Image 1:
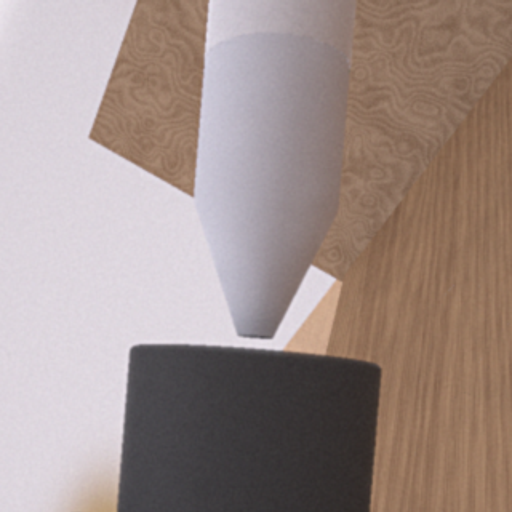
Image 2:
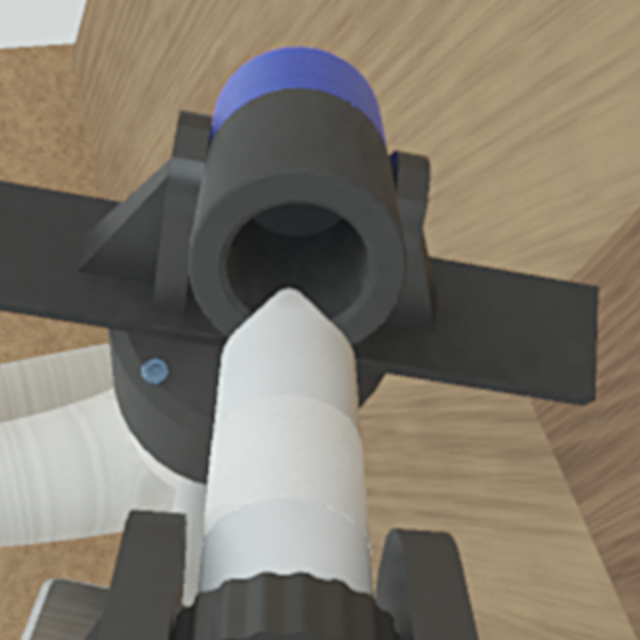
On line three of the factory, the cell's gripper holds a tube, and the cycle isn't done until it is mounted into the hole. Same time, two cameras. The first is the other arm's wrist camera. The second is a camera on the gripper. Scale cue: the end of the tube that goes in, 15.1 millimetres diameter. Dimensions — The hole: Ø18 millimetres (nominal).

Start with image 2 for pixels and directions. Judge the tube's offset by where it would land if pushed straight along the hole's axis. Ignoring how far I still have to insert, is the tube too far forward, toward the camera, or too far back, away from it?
It's too far back.
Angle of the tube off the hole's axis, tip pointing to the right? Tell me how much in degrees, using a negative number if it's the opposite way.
0
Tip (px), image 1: (255, 336)
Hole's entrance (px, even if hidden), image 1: (254, 356)
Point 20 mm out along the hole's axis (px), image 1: (269, 174)
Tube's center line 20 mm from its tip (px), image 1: (270, 146)
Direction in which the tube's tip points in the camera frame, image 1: [-0.08, 1.00, 0.01]
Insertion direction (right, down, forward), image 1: [-0.08, 1.00, 0.01]
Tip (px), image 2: (289, 302)
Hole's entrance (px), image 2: (297, 271)
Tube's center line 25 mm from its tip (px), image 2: (287, 432)
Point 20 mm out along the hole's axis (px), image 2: (297, 367)
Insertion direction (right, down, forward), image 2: [0.02, -0.61, 0.80]
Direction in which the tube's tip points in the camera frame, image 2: [0.02, -0.61, 0.80]
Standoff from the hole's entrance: 1.9 mm
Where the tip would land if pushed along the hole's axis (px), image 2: (289, 294)
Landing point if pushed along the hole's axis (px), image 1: (253, 354)
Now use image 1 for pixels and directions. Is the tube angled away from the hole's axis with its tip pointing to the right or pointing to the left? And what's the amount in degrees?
0°
